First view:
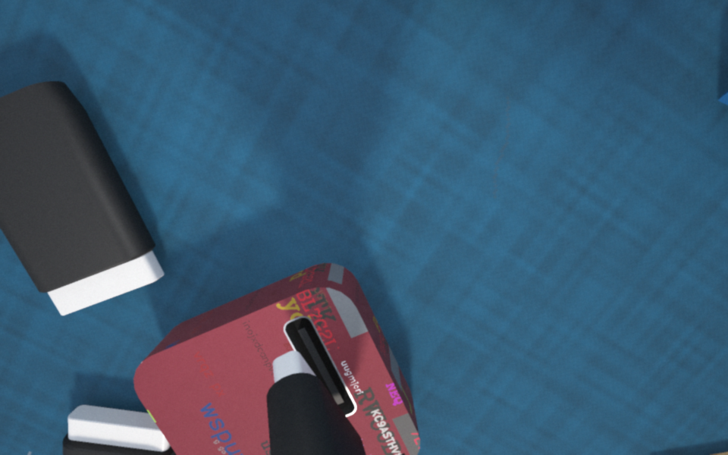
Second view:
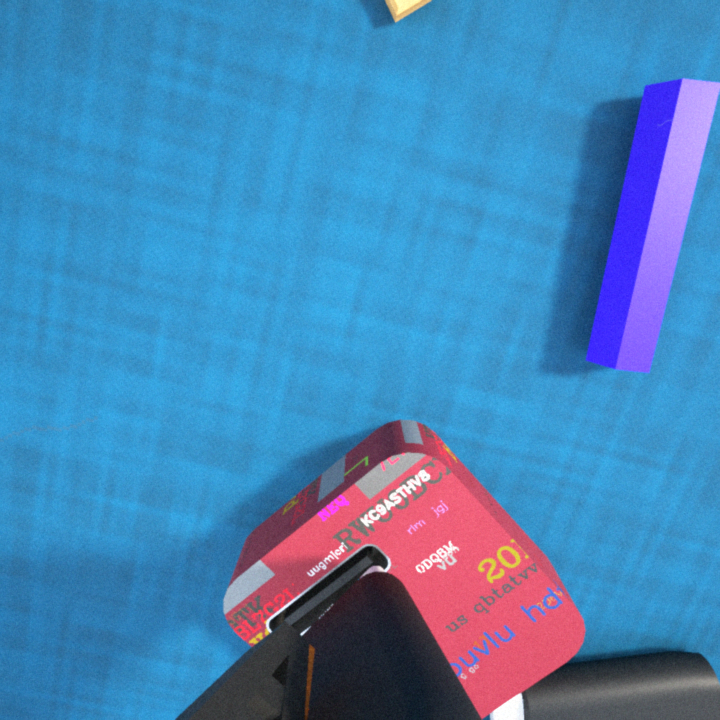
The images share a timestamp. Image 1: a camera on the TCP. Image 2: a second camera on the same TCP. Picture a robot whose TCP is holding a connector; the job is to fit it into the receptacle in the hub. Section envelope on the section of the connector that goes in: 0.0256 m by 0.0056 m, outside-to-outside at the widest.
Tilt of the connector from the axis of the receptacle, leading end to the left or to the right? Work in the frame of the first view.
left
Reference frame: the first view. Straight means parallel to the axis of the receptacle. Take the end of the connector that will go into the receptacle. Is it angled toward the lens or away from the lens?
Toward the lens
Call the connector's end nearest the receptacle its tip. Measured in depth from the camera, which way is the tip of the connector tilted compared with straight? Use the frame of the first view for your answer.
Toward the camera
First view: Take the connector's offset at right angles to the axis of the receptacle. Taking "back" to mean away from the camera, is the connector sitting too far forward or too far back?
too far back
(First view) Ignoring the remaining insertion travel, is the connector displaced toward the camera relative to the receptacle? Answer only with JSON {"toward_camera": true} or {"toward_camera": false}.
{"toward_camera": false}
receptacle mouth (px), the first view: (321, 369)
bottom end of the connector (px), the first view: (311, 393)
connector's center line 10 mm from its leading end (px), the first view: (320, 435)
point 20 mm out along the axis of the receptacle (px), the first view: (309, 435)
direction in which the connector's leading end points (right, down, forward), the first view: [-0.26, -0.43, 0.86]
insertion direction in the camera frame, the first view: [0.00, -0.24, 0.97]
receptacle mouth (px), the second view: (327, 594)
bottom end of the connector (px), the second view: (331, 628)
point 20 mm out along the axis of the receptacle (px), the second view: (318, 689)
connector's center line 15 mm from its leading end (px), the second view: (338, 675)
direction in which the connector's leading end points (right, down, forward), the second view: [-0.12, 0.07, 0.99]
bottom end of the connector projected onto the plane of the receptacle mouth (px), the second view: (333, 598)
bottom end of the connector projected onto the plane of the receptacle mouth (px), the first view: (315, 372)
